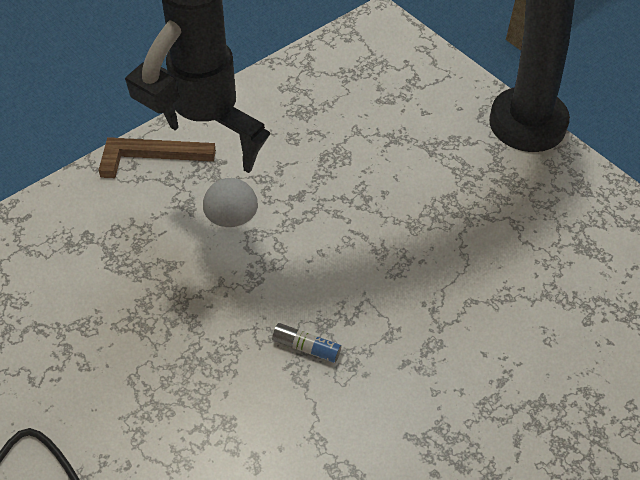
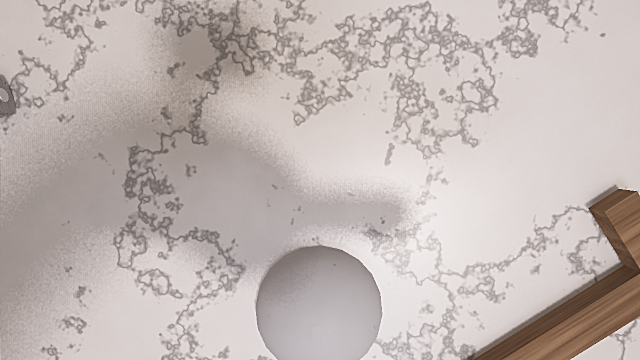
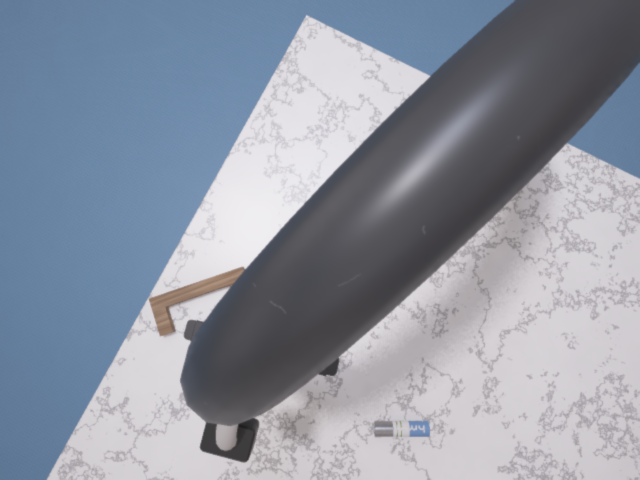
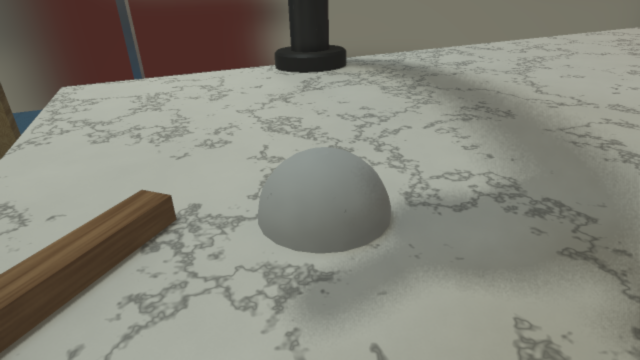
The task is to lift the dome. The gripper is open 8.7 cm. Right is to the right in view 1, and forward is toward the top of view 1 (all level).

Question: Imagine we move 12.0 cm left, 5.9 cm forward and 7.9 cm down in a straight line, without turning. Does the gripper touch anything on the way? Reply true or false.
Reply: false
